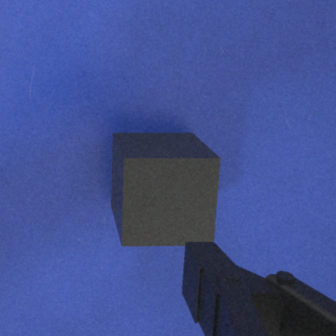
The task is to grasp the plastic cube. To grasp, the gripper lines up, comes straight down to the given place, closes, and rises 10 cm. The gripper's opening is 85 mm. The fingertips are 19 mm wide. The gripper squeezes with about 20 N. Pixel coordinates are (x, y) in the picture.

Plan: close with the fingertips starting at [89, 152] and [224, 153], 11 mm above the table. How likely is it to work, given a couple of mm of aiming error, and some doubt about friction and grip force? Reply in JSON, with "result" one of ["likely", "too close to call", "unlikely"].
{"result": "likely"}
